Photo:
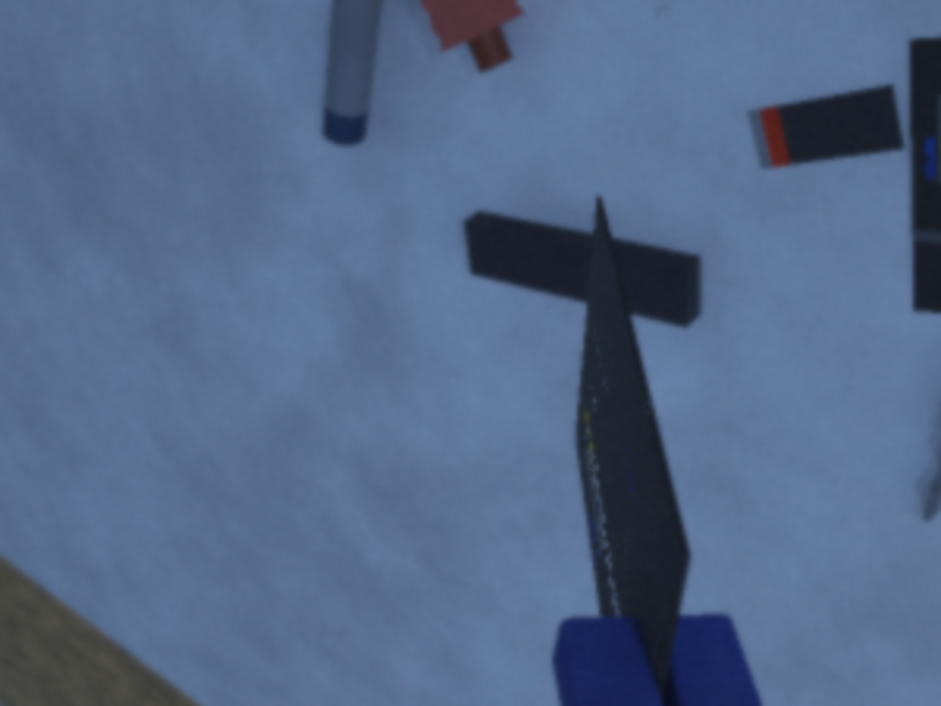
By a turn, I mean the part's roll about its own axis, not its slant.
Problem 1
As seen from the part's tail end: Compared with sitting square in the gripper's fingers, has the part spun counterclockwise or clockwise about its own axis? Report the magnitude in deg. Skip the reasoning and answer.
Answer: 4° counterclockwise

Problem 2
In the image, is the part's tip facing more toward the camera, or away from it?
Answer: Away
